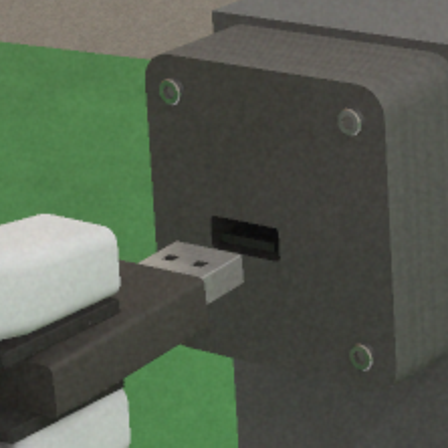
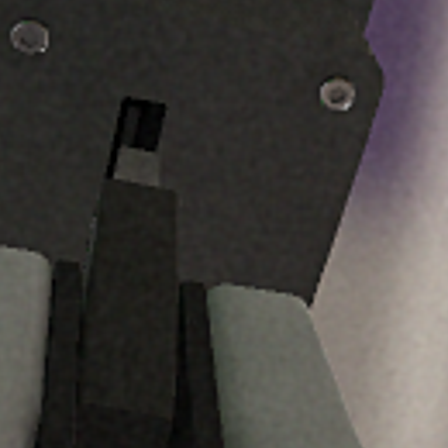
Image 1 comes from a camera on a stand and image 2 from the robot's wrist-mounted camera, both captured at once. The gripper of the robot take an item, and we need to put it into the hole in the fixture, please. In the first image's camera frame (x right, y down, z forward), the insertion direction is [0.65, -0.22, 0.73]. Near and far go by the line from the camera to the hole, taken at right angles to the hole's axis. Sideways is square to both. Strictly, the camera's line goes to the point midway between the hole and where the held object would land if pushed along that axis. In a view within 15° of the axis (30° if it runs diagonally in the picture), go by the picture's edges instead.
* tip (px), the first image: (210, 261)
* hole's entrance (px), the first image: (244, 238)
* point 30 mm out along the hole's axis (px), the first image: (113, 301)
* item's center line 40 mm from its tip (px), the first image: (31, 366)
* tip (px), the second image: (129, 196)
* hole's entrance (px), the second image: (134, 148)
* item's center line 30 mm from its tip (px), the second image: (114, 368)
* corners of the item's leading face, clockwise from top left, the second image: (120, 144), (161, 153), (138, 245), (99, 237)
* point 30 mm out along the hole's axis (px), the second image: (138, 296)
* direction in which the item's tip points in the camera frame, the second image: [0.06, -0.51, 0.86]
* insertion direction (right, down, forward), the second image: [0.00, -0.50, 0.87]
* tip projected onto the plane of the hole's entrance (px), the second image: (129, 155)
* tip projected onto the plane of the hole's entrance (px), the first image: (250, 242)
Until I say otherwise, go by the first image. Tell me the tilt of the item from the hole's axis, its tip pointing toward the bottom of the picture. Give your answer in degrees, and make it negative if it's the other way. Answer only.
-3.2
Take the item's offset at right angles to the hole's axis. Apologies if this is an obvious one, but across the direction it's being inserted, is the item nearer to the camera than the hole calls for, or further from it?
nearer
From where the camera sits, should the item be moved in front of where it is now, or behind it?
behind
